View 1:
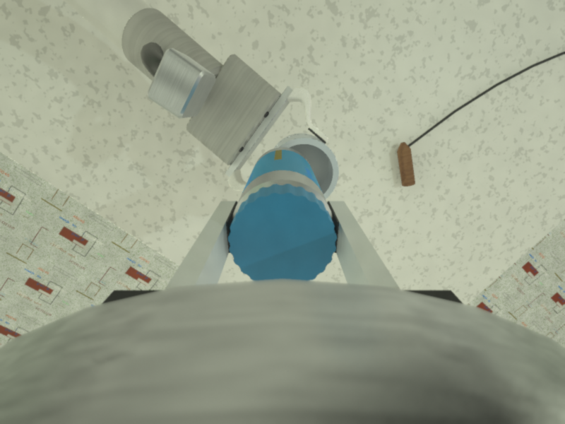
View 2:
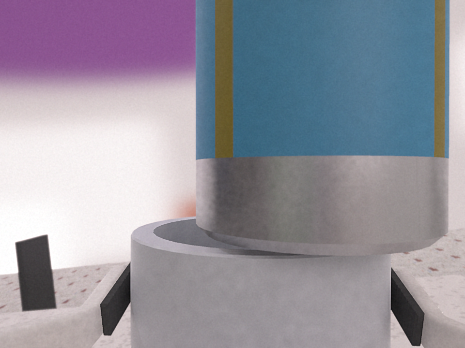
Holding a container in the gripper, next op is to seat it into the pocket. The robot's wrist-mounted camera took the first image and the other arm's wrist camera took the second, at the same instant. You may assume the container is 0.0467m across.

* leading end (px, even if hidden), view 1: (282, 176)
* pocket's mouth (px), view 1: (302, 174)
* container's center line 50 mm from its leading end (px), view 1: (282, 198)
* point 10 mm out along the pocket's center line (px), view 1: (303, 178)
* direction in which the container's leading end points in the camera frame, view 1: [0.00, -0.38, 0.92]
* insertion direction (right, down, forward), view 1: [0.00, -0.38, 0.92]
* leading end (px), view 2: (313, 231)
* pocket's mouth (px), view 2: (257, 228)
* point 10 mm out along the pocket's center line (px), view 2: (257, 185)
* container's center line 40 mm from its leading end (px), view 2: (313, 30)
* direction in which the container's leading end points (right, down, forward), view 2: [0.00, 1.00, 0.01]
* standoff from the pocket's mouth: 1.3 mm
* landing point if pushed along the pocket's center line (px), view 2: (313, 238)
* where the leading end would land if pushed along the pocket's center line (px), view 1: (282, 176)

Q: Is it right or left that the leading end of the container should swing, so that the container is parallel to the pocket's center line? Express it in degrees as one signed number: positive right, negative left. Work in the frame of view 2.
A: 0

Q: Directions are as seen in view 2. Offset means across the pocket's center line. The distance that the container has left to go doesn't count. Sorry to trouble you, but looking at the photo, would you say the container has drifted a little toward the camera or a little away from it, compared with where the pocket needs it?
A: toward

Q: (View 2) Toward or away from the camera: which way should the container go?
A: Away from the camera

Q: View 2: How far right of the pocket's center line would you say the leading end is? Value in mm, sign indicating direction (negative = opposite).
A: 11.9

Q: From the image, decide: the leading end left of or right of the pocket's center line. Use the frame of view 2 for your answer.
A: right
